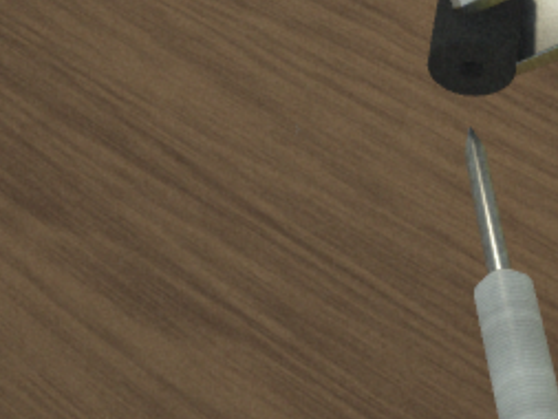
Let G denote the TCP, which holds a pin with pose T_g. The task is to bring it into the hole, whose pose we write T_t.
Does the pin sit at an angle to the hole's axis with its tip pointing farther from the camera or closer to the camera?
farther
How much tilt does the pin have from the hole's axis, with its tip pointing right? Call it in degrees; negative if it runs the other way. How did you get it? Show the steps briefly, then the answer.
Tip at (470, 128)
50 mm back along its center line: (524, 386)
If it were straight, that would be at (442, 409)
The difference has a component of 79.0 px right
At about 7.12 px/mm, that's 79.0 / 7.12 = 11.1 mm
Its rear end leans asin(11.1 / 50) = 13° that way, so its tip points left
=> -13
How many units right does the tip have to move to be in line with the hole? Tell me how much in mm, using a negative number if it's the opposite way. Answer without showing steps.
-1.0
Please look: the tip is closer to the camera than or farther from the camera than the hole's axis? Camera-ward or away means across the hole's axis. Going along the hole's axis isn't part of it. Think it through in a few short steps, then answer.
Tip at (470, 128), hole at (471, 69)
Gap along the axis ≈ 8.1 mm
Pushed straight in, it lands at (474, 90)
Its miss has a component of 20.2 px farther from the camera
Scale that way ≈ 3.82 px/mm
Offset = 20.2 / 3.82 = 5.3 mm
=> farther
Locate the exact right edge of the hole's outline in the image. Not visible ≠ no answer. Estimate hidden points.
(483, 71)
